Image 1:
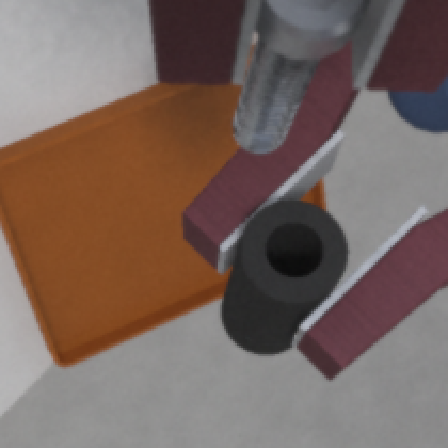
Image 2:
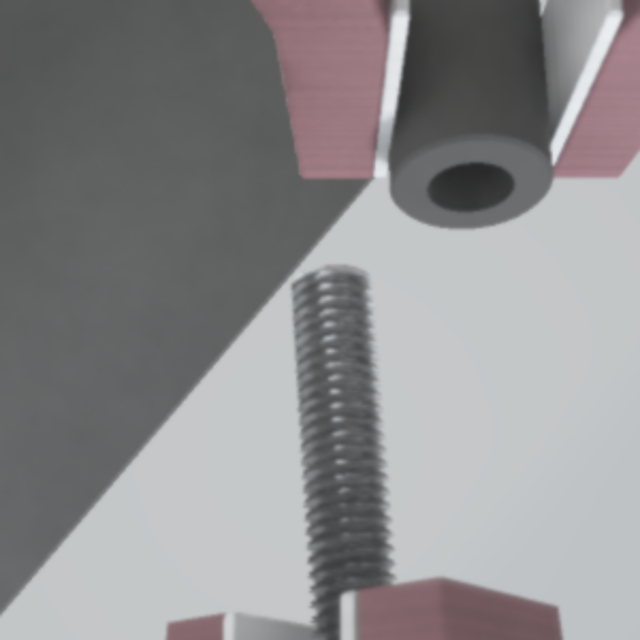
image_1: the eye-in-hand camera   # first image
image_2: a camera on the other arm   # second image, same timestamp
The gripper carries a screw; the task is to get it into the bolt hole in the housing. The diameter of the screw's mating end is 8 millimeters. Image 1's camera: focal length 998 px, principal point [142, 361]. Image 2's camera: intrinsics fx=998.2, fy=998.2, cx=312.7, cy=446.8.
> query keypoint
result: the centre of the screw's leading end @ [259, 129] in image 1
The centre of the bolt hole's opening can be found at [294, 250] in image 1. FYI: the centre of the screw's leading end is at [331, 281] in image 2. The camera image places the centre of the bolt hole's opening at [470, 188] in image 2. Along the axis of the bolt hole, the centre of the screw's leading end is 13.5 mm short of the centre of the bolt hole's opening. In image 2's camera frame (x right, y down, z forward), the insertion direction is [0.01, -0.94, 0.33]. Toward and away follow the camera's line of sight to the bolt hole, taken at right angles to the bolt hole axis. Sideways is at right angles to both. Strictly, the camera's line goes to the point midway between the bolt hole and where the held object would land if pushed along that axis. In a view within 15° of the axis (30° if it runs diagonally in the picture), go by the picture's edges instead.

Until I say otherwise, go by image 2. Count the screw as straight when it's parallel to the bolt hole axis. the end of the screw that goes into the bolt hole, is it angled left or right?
left

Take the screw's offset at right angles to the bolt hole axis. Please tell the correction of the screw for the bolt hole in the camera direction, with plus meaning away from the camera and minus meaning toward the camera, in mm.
+6.0 mm

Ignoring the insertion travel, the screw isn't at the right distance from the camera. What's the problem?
It's too close to the camera.

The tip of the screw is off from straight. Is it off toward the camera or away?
toward

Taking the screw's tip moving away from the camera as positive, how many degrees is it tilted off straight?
-3.8°
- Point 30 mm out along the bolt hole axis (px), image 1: [332, 169]
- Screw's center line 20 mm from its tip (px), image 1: [280, 70]
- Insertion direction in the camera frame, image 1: [-0.01, 0.22, 0.97]
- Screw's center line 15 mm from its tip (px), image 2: [342, 433]
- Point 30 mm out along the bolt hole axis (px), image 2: [483, 463]
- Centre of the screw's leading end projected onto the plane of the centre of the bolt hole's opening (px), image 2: [332, 160]
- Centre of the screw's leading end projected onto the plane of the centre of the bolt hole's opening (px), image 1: [248, 168]
